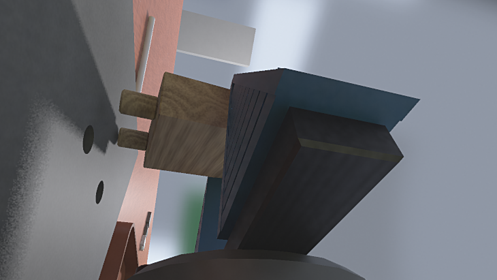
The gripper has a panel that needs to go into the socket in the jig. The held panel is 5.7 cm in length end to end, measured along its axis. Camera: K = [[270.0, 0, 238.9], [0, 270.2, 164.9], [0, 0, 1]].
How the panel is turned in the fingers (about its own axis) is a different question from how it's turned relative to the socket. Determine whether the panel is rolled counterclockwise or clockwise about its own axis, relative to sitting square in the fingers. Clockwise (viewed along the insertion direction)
Counterclockwise

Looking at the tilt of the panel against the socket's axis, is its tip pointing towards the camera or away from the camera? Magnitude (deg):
11° towards

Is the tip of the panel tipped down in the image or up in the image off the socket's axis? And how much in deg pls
1° up

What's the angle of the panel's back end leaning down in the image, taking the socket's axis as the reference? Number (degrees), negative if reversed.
1

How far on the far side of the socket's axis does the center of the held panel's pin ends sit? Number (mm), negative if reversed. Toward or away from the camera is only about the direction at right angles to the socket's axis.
8.5

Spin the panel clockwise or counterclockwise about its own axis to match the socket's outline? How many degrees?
20° clockwise

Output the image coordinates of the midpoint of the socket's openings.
(94, 168)

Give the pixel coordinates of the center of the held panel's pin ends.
(119, 120)

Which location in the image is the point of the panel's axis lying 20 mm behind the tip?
(179, 132)

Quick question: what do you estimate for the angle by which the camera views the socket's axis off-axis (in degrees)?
74

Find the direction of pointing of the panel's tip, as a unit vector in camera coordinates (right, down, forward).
[-0.91, -0.15, -0.38]

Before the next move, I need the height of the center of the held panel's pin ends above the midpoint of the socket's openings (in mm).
2.8

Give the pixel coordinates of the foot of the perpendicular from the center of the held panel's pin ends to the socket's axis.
(104, 170)

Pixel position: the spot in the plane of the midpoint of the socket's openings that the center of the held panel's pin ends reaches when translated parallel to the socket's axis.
(110, 119)
